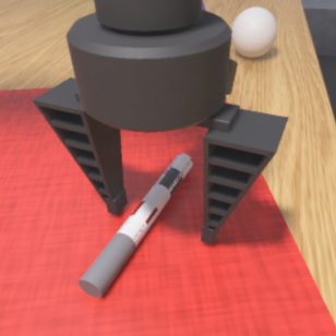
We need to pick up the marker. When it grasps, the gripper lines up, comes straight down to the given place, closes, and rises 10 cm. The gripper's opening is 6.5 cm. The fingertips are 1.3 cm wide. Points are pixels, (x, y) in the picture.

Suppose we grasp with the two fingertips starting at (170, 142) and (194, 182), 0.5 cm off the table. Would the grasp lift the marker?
No
